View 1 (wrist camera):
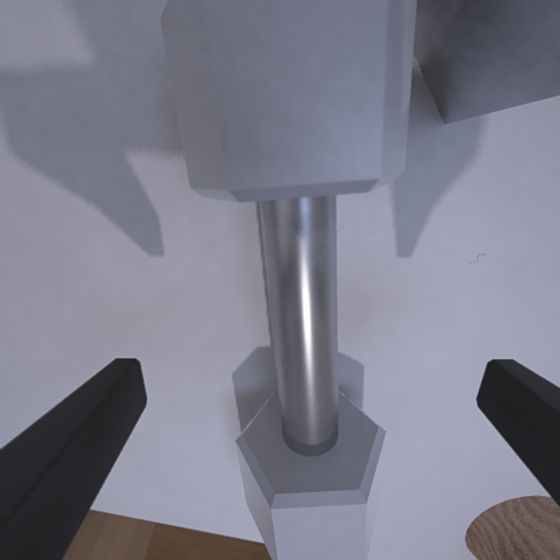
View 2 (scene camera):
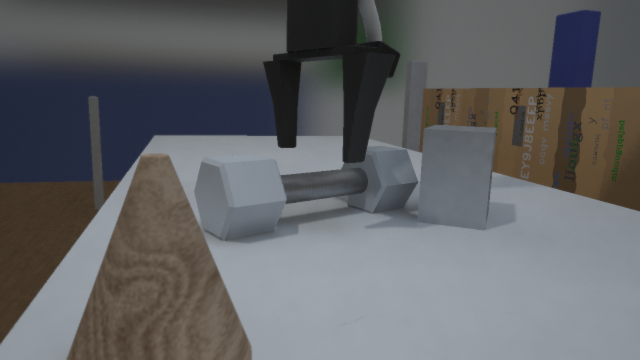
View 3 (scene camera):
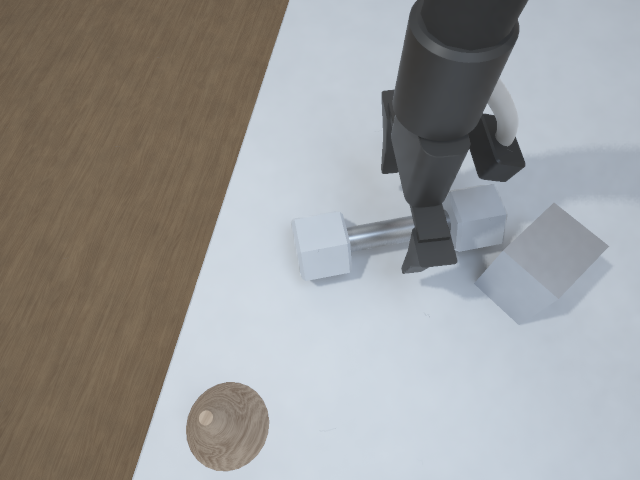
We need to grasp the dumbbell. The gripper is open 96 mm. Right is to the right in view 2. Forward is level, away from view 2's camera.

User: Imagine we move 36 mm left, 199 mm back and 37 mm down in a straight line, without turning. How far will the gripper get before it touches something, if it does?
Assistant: About 63 mm
